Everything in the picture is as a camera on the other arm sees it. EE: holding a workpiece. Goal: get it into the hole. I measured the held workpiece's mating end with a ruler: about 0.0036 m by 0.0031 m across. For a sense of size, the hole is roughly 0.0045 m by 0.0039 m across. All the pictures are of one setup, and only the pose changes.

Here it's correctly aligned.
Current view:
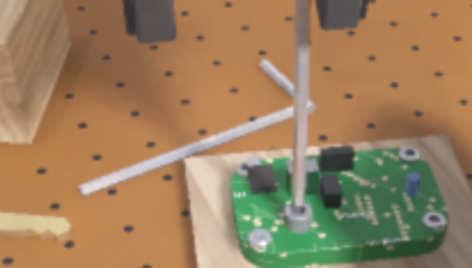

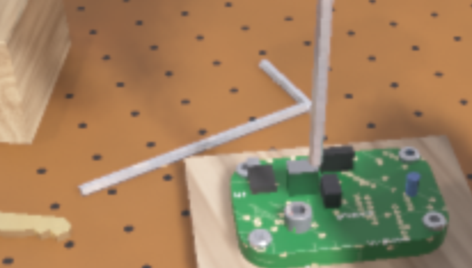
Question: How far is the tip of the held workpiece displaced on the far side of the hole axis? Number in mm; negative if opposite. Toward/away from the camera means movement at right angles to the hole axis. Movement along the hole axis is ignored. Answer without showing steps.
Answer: -2.4

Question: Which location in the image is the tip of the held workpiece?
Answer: (315, 162)

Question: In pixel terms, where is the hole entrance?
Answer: (298, 209)

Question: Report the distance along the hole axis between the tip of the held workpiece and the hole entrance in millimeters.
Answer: 18.5 mm

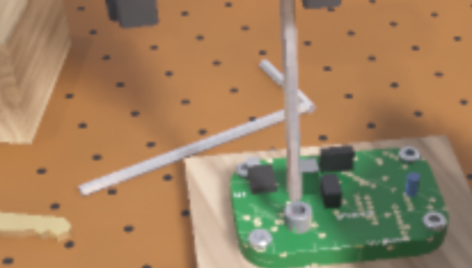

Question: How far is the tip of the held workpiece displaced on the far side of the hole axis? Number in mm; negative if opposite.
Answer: -1.4

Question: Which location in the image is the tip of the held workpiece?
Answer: (295, 198)

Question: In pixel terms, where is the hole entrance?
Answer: (298, 209)

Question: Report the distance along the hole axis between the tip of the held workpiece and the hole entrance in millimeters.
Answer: 5.4 mm

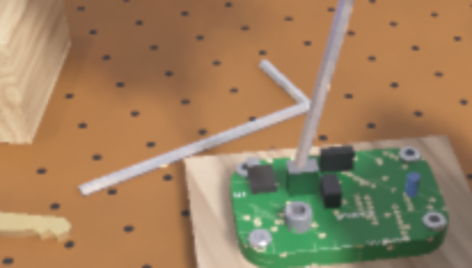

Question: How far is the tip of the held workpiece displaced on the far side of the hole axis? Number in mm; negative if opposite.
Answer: -0.3

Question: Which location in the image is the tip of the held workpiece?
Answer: (299, 165)

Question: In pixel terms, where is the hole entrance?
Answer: (298, 209)

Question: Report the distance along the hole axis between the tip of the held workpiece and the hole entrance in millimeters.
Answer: 15.8 mm

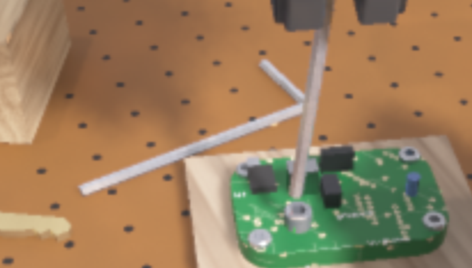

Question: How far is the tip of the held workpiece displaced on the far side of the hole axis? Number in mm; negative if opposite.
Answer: -1.6

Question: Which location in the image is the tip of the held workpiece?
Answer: (295, 194)

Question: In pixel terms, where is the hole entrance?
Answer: (298, 209)

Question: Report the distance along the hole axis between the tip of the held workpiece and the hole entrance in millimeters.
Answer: 6.8 mm

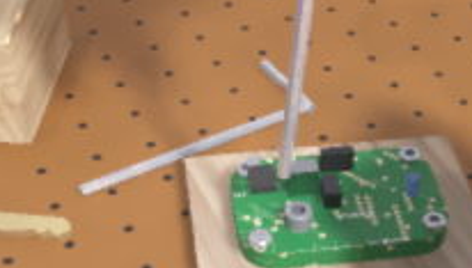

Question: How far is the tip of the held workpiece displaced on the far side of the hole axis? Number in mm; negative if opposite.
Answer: -4.6

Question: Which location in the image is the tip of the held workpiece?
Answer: (283, 176)

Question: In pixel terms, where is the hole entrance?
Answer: (298, 209)

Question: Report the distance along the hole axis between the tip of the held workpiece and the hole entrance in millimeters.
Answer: 15.6 mm

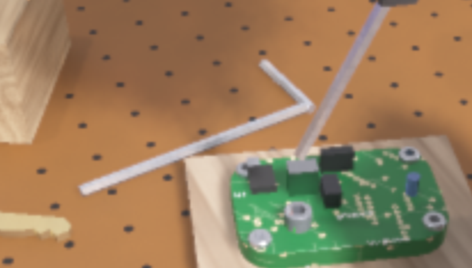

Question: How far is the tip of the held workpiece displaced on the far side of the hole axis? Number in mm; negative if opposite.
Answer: 0.0

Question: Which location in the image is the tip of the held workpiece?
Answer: (299, 155)

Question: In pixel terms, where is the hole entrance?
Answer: (298, 209)

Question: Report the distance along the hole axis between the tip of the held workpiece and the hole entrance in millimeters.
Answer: 18.7 mm
